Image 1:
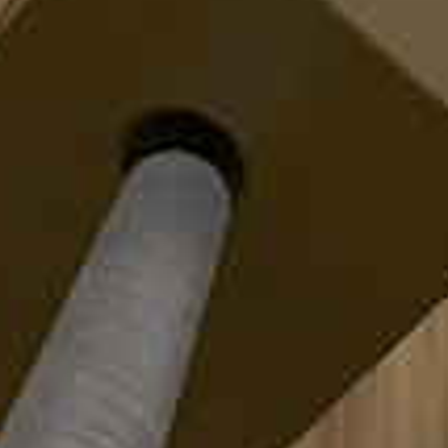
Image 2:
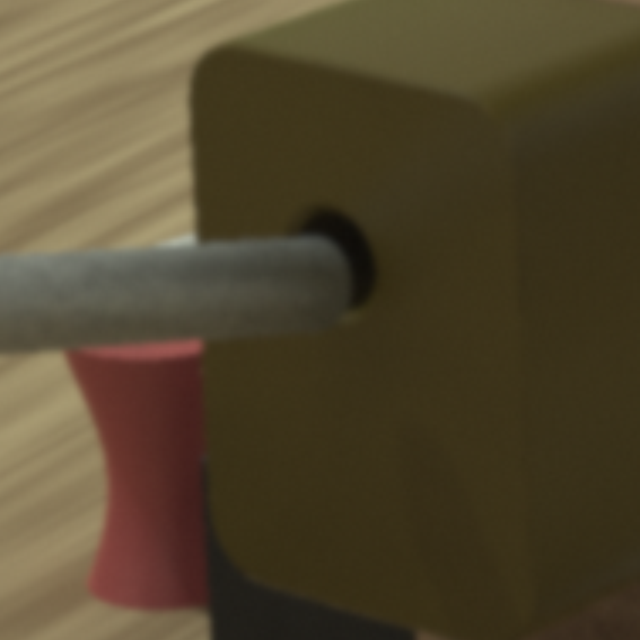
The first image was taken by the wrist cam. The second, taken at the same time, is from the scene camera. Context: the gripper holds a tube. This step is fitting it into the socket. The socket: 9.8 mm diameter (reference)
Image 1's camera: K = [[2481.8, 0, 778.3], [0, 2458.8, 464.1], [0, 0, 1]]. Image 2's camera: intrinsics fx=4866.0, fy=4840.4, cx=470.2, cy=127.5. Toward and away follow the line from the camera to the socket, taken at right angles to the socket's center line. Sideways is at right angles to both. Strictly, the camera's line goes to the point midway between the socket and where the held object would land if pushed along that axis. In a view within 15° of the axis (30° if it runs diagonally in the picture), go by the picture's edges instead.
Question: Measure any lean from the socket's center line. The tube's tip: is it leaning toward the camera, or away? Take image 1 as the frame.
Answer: away
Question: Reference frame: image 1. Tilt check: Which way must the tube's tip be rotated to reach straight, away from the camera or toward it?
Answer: The tip must be rotated 13° toward the camera.
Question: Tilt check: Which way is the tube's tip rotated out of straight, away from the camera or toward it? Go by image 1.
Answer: The tip is rotated 13° away from the camera.
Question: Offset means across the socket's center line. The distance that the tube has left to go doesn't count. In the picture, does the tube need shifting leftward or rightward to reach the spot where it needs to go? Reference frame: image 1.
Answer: It needs shifting leftward.
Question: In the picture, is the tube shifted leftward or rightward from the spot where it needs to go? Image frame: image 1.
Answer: It's shifted rightward.
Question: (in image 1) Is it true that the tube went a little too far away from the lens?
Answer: Yes
